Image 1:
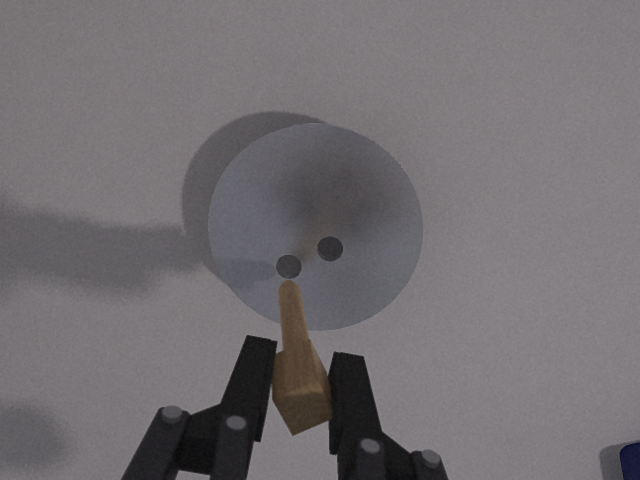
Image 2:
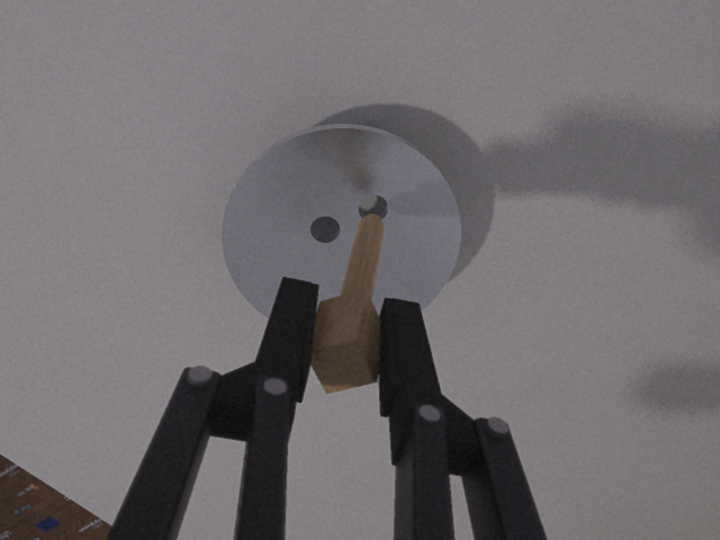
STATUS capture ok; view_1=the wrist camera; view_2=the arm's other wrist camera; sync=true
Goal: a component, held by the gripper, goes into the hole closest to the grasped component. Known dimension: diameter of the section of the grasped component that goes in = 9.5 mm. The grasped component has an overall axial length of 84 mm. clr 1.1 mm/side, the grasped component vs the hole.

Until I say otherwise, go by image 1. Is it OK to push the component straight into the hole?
Not yet. Swing the component's back end 10° to the left, pivoting on its tip. Move the component 2 mm to the left and 2 mm nearer to the camera. Then push it straight in.
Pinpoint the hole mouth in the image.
(288, 266)
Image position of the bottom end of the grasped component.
(288, 286)
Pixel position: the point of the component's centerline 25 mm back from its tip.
(292, 312)
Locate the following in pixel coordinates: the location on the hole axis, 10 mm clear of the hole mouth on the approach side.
(286, 275)
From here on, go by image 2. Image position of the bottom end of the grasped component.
(372, 221)
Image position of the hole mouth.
(373, 208)
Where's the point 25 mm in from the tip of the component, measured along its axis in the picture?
(365, 253)
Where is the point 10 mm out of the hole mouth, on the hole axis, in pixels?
(375, 220)
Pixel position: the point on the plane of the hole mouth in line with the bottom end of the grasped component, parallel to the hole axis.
(369, 202)
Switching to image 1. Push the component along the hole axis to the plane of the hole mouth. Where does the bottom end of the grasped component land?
(292, 272)
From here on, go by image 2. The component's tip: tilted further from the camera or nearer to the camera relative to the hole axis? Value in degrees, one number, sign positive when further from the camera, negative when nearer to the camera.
3
